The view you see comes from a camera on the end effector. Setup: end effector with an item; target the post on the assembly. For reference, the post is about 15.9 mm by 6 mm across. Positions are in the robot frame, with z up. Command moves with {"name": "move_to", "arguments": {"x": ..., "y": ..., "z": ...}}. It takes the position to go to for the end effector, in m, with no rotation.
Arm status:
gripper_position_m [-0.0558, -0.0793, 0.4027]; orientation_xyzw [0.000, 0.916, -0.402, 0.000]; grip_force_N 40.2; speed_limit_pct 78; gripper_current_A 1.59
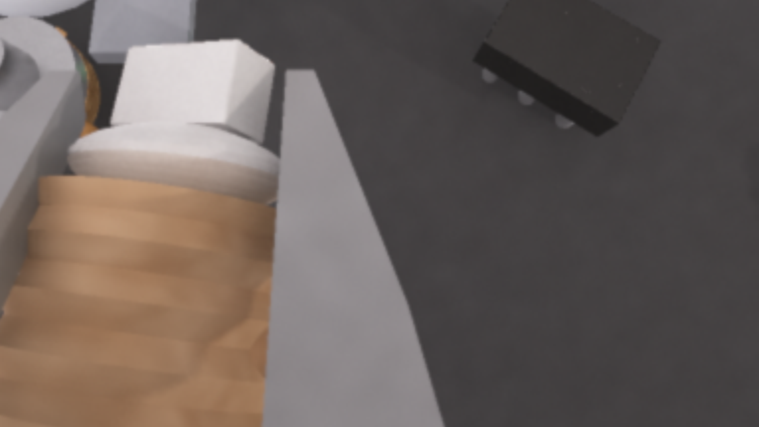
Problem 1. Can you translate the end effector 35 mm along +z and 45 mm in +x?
{"name": "move_to", "arguments": {"x": -0.0108, "y": -0.0793, "z": 0.4377}}
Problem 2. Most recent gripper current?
1.59 A
